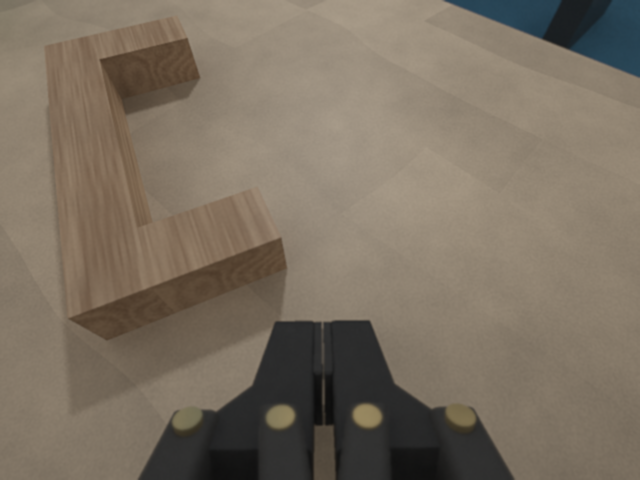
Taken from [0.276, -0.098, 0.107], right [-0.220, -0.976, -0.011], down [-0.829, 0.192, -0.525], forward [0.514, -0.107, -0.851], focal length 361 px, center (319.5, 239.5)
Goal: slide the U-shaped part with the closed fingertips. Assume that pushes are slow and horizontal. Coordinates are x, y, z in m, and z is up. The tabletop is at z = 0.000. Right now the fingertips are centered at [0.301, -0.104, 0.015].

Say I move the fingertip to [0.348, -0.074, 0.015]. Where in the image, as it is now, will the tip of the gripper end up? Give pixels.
[196, 219]

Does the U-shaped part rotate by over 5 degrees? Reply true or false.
false

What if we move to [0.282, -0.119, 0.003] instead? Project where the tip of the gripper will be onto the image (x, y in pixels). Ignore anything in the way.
[396, 418]

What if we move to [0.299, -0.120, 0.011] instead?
[385, 341]

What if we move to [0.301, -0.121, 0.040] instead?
[406, 292]

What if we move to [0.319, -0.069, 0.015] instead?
[181, 308]
